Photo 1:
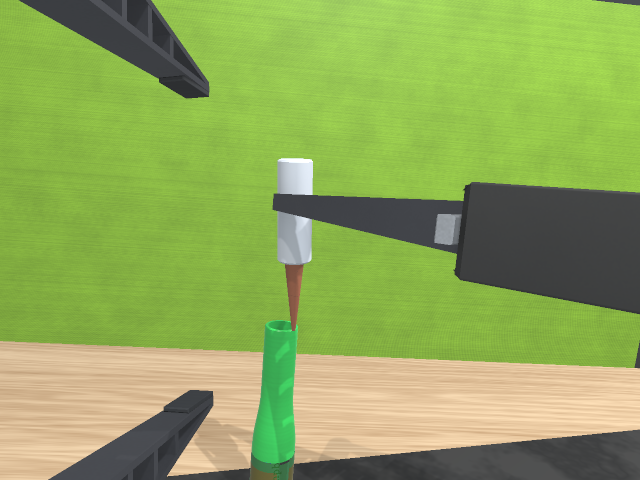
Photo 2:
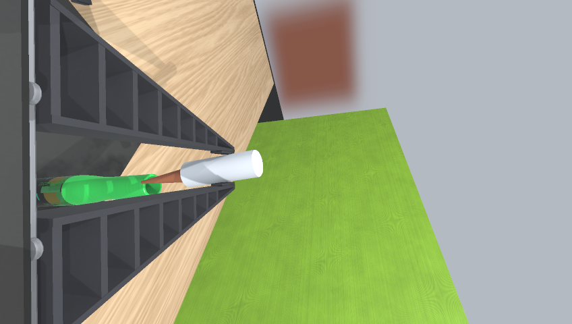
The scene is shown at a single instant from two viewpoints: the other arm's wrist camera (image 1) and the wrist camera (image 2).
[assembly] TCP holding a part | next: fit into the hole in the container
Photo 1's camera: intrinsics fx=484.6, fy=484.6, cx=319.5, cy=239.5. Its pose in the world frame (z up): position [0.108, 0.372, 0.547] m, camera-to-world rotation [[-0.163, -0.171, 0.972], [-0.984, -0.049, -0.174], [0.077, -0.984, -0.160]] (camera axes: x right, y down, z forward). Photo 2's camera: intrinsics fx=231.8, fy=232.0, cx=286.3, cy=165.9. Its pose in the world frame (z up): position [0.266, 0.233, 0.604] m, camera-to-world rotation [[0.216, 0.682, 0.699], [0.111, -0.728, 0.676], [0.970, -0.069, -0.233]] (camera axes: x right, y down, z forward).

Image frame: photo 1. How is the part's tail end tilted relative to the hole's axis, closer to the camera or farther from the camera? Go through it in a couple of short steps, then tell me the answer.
If it were straight, the part would be seen about 70° from end-on
It's seen about 67° from end-on
Its tail end leans 70 - 67 = 3° closer to the camera, so its tip points farther from the camera
Answer: closer

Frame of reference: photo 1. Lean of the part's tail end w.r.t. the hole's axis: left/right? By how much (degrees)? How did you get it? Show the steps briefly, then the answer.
Tip at x=293, y=330
50 mm back along its center line: x=294, y=247
If it were straight, that would be at x=299, y=246
The difference has a component of 5.2 px left
At about 1.76 px/mm, that's 5.2 / 1.76 = 3.0 mm
Its tail end leans asin(3.0 / 50) = 3° that way, so its tip points right
Answer: left, 3 degrees

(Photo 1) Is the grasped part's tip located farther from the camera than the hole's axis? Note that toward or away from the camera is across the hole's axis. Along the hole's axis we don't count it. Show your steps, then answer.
Photo 1: tip at x=293, y=330, hole at x=281, y=325
Photo 2: tip at x=141, y=182, hole at x=153, y=185
Let g be the gap along the axis, d the offset away from photo 1's camera, and s the offset to the right in photo 1
s ≈ 7.3 mm
In photo 1 it looks -2.4 mm out along the axis: 0.94 g + 0.33 d = -2.4
In photo 2 it looks -3.1 mm across the axis (down is positive): 0.74 d + 0.67 s = -3.1
Solving: g = 1.2 mm, d = -10.8 mm
Answer: no
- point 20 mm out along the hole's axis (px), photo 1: x=283, y=293
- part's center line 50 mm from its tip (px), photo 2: x=196, y=173
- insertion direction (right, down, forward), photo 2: [-0.97, 0.07, 0.23]
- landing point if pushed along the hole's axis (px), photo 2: x=140, y=182
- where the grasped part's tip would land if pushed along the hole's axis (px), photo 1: x=293, y=332

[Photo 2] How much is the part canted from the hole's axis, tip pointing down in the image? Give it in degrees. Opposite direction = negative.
5
